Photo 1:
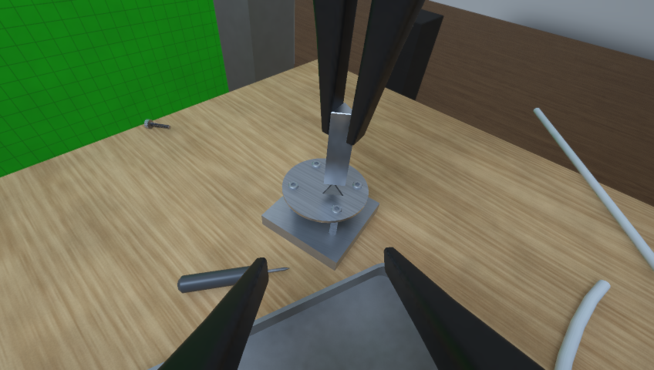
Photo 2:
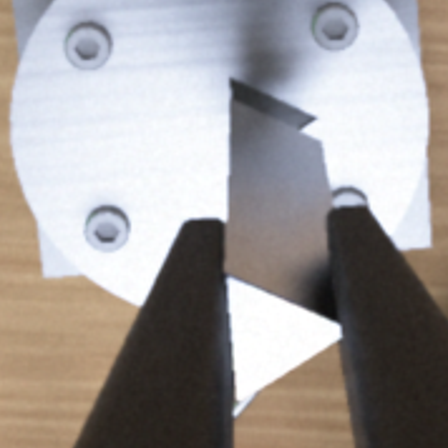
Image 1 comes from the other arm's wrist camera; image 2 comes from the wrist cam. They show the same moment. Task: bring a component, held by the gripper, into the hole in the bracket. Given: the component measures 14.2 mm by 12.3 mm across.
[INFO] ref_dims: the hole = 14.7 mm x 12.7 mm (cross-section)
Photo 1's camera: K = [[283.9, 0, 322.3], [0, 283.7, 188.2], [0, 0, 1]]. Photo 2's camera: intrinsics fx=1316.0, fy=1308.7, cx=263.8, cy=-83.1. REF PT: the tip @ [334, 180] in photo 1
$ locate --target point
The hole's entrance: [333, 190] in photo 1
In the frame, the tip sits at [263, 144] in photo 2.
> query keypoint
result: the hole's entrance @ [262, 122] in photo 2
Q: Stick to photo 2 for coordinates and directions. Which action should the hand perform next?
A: It's lined up and straight, so push it straight in.
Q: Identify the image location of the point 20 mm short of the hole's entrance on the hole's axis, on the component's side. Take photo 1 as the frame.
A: [336, 168]
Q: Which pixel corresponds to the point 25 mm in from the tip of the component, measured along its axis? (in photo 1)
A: [338, 151]
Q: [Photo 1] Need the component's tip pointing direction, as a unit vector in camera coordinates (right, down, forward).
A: [-0.07, 0.69, 0.72]
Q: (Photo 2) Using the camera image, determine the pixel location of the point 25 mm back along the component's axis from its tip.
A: [266, 218]
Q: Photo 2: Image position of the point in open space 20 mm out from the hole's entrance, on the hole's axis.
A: [264, 173]
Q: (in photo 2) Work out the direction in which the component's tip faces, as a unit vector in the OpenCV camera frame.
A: [-0.02, -0.18, 0.98]
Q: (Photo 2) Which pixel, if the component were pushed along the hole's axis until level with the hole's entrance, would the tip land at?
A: [262, 122]
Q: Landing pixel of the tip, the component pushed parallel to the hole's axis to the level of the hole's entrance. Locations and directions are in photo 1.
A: [333, 190]
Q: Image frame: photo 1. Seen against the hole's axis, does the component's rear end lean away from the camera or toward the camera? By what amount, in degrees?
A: 0.2° toward
